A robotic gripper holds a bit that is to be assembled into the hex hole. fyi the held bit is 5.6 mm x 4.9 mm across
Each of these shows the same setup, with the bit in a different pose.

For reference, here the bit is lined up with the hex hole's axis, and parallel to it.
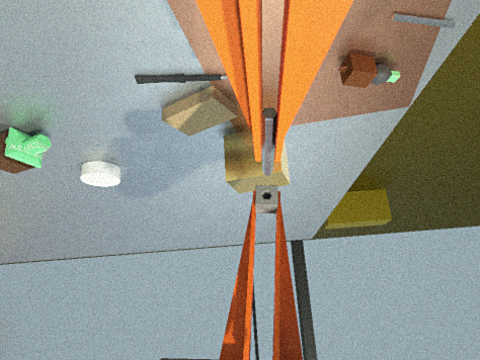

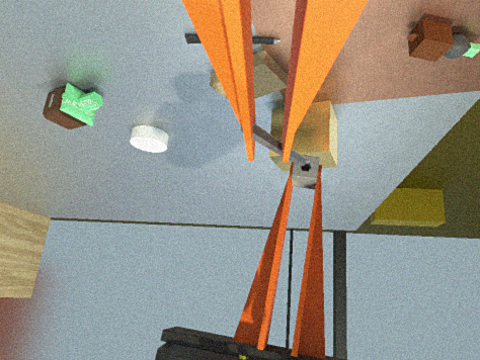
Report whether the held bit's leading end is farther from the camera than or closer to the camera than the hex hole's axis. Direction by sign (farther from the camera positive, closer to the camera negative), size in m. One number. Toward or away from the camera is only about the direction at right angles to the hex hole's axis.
-0.0046
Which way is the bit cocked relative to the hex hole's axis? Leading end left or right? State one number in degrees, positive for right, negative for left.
19
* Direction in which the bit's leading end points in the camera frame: [0.40, 0.10, 0.91]

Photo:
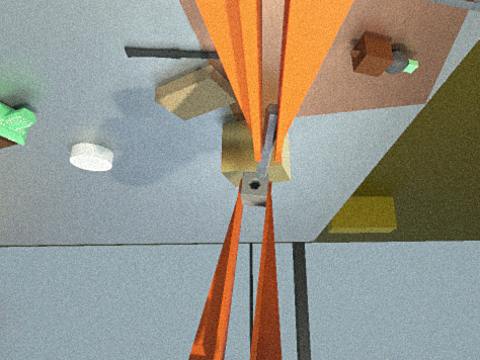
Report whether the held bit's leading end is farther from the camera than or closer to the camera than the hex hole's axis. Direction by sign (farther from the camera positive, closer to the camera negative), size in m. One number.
0.0006
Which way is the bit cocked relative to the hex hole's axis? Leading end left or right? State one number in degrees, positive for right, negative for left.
-5
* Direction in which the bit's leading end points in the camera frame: [-0.11, 0.32, 0.94]
